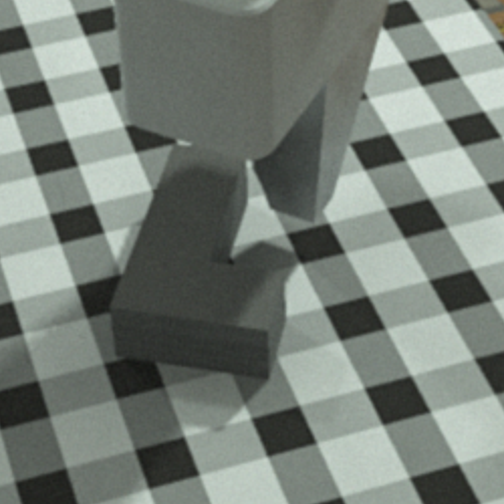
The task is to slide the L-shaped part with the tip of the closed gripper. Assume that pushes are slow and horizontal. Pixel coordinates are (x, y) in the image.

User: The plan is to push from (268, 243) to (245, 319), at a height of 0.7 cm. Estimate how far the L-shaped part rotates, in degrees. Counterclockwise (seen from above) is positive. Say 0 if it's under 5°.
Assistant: -17
